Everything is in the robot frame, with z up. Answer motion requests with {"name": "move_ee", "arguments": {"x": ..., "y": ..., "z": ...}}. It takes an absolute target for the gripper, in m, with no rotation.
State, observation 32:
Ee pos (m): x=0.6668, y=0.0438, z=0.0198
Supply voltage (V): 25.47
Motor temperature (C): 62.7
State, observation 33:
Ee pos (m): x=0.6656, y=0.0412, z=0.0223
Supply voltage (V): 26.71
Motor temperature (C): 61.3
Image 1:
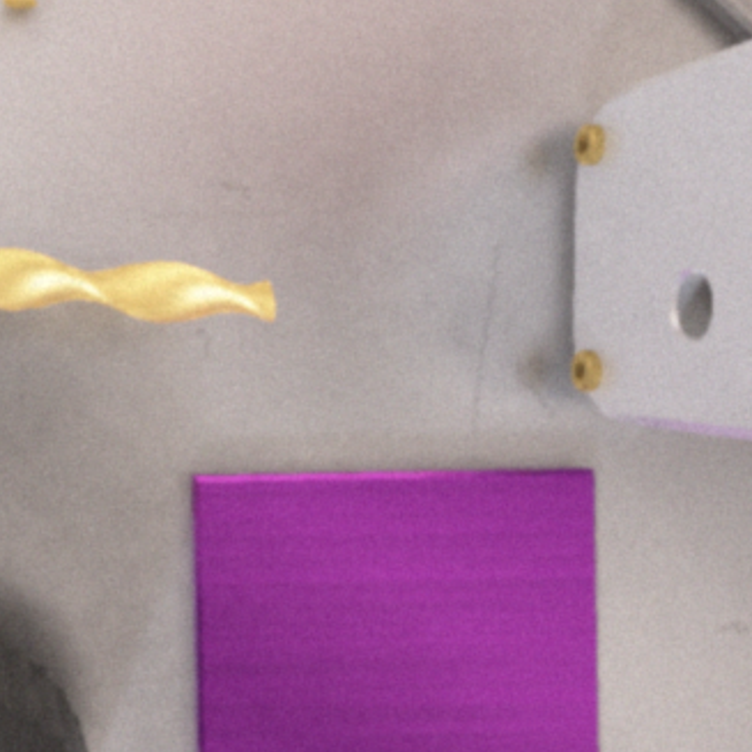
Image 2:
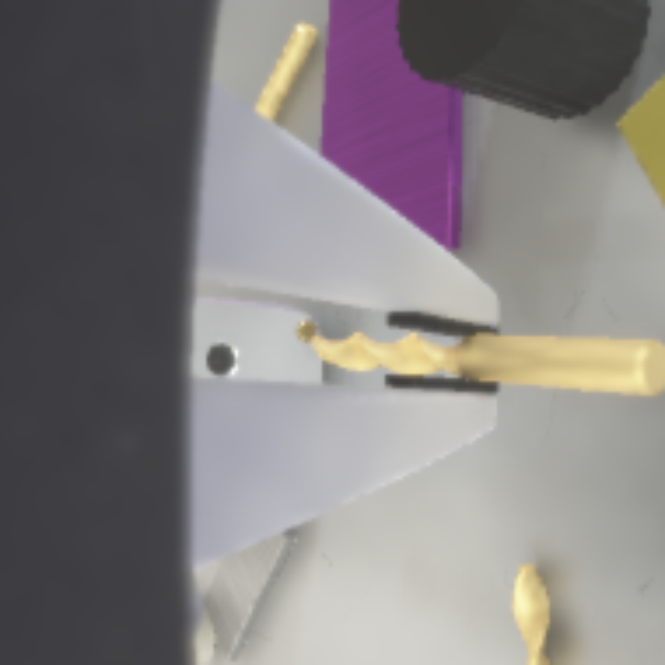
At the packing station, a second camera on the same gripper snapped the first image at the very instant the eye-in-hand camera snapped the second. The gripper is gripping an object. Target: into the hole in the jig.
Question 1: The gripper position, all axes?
x=0.6656, y=0.0412, z=0.0223
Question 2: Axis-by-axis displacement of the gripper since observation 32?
x=-0.0012, y=-0.0026, z=0.0025
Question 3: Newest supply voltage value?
26.71 V
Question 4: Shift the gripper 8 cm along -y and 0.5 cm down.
{"name": "move_ee", "arguments": {"x": 0.6656, "y": -0.0388, "z": 0.0173}}
